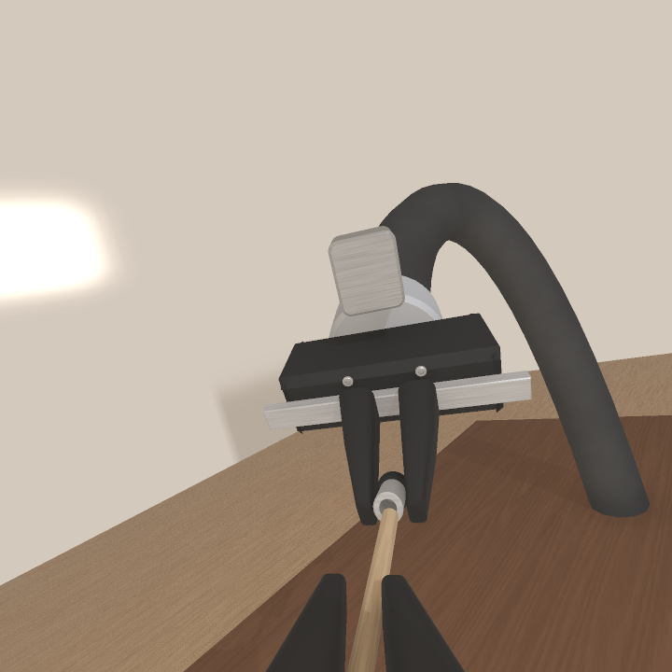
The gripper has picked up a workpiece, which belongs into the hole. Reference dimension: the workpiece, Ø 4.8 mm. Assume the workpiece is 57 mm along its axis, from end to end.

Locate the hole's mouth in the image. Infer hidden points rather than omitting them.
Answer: [387, 508]
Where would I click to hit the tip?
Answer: [390, 514]
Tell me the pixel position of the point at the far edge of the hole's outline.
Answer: [385, 517]
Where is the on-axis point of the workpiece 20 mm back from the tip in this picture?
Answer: [380, 569]
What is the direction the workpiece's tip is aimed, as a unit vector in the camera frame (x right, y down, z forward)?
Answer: [0.27, -0.19, 0.94]
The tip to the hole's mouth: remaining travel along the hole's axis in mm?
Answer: 3.6 mm
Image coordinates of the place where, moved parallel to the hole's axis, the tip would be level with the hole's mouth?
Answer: [391, 510]
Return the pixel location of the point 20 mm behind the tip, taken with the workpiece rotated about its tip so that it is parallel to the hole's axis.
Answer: [383, 540]
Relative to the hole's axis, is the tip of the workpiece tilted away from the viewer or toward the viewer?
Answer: toward
